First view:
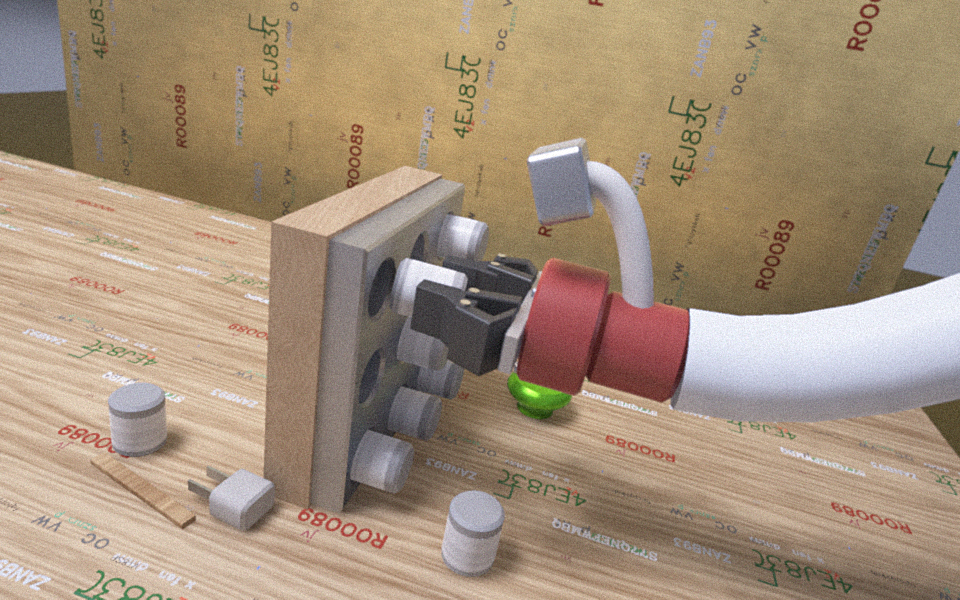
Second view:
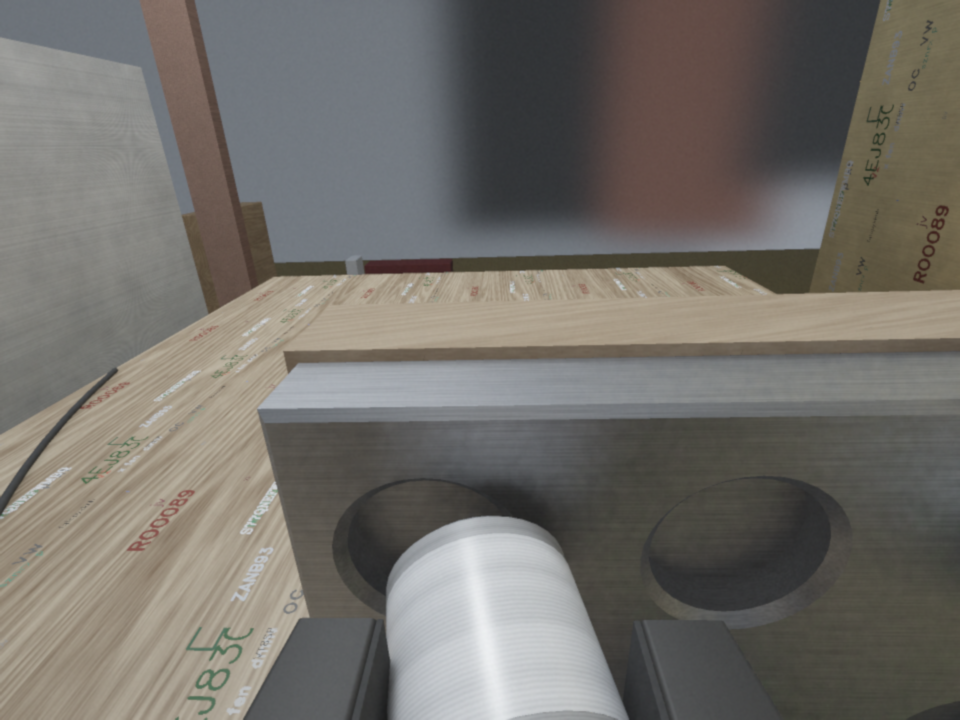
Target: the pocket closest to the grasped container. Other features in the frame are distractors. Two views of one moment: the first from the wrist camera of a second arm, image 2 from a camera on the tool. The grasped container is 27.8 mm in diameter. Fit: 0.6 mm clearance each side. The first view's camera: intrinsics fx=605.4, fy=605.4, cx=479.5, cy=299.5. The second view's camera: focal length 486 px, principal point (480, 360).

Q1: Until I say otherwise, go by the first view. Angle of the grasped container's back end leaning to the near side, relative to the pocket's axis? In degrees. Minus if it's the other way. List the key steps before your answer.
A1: If it were straight, the grasped container would be seen about 72° from end-on
It's seen about 85° from end-on
Its back end leans 85 - 72 = 13° to the far side, so its leading end points to the near side
Final answer: -13
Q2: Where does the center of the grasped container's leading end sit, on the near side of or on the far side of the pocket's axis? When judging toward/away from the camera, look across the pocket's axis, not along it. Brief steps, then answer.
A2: The first view: leading end at (395, 284), pocket at (382, 289)
The second view: leading end at (475, 571), pocket at (430, 558)
Let g be the gap along the axis, d the offset away from the first view's camera, and s the offset downward in the first view
s ≈ -4.4 mm
In the first view it looks 5.6 mm out along the axis: 0.95 g + 0.32 d = 5.6
In the second view it looks 7.3 mm across the axis (right is positive): 0.97 d - 0.24 s = 7.3
Solving: g = 3.7 mm, d = 6.4 mm
Final answer: Far side
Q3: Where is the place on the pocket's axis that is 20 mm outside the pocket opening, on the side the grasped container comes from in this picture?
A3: (420, 299)
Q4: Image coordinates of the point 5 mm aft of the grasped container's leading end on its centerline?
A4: (405, 286)
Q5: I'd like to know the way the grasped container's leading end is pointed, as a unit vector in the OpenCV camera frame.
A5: [-0.96, -0.26, -0.06]
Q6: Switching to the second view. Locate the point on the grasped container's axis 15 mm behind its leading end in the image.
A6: (494, 668)
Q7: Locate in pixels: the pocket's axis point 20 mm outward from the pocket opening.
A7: (410, 679)
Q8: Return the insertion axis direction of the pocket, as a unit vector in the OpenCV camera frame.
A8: [0.03, -0.40, 0.91]
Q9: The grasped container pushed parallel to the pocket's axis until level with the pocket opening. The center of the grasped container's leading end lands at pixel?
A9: (476, 553)
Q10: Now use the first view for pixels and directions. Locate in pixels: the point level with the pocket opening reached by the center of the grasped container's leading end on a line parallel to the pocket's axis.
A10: (388, 282)
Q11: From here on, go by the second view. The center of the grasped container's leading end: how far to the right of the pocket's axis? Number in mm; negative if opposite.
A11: 7.5
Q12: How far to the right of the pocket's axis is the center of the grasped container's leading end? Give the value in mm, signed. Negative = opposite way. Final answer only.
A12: 7.5
